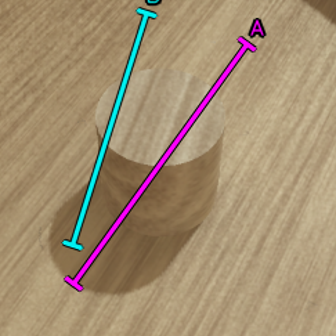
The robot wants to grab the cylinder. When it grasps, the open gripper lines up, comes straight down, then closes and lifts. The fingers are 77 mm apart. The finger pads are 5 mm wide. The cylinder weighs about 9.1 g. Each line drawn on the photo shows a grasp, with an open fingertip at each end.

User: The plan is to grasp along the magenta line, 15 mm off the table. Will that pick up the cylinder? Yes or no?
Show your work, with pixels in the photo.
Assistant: Open fingertips: (73, 283) and (247, 44)
Way in: clear.
The fingers overlap it by 10 mm from their tips.
Width at the pads: 26 mm
Once gripped, the pads press on it head-on.
Weight: about 9.1 g
Center of mass: (159, 152), 3 mm horizontally from the middle of where it's gripped
The pads can hold that.
Answer: Yes
